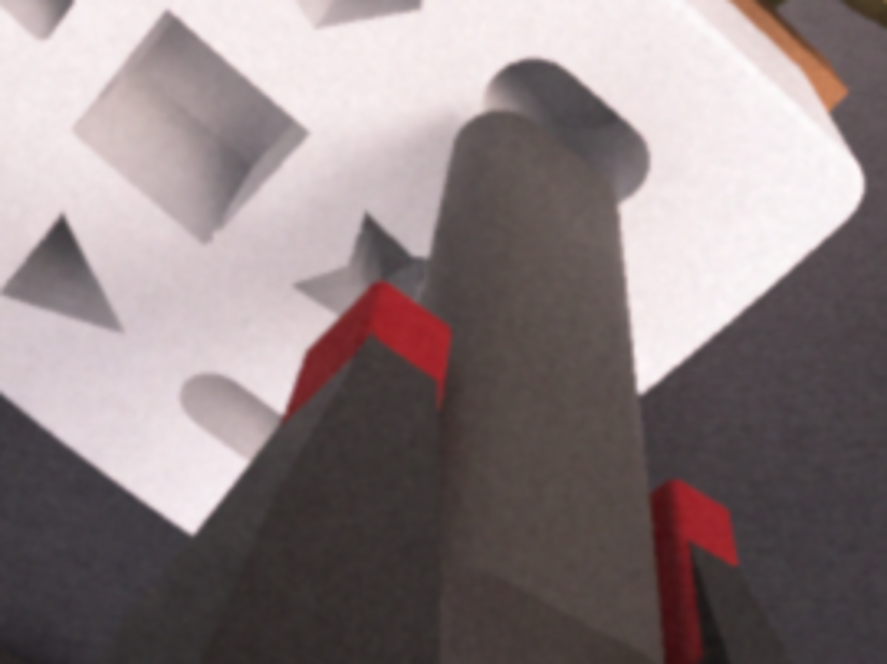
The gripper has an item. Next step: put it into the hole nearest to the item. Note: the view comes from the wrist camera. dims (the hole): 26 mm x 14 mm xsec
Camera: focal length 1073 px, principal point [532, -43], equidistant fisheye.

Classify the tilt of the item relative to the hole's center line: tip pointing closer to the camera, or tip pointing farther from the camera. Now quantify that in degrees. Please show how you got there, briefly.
Tip at [536, 182]
50 mm back along its center line: [524, 432]
If it were straight, that would be at [524, 432]
The difference has a component of 0.0 px farther from the camera
At about 8.31 px/mm, that's 0.0 / 8.31 = 0.0 mm
Its back end leans asin(0.0 / 50) = 0° that way
Final answer: 0°

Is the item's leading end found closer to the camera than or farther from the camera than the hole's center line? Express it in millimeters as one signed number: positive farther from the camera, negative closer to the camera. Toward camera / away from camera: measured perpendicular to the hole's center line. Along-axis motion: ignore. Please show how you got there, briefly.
Tip at [536, 182], hole at [566, 135]
Gap along the axis ≈ 6.5 mm
Pushed straight in, it lands at [537, 160]
Its miss has a component of 25.8 px farther from the camera
Scale that way ≈ 6.68 px/mm
Offset = 25.8 / 6.68 = 3.9 mm
Final answer: 3.9

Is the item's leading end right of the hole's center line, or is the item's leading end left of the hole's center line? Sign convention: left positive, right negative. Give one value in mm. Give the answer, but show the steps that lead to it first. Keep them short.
Tip at [536, 182], hole at [566, 135]
Gap along the axis ≈ 6.5 mm
Pushed straight in, it lands at [537, 160]
Its miss has a component of 29.3 px left
Scale that way ≈ 7.42 px/mm
Offset = 29.3 / 7.42 = 3.9 mm
Final answer: 3.9

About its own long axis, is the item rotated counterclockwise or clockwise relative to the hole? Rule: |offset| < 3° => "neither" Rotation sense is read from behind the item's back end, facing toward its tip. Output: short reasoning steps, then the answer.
Across its tip, its midline runs from [464, 126] to [605, 235]
Matched to the hole, that would run from [466, 124] to [603, 237]
So it's rolled about 2° counterclockwise
Final answer: neither
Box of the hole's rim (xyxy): [481, 58, 650, 207]
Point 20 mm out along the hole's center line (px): [568, 205]
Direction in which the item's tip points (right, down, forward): [0.02, -0.26, 0.97]
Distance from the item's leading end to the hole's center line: 5.5 mm
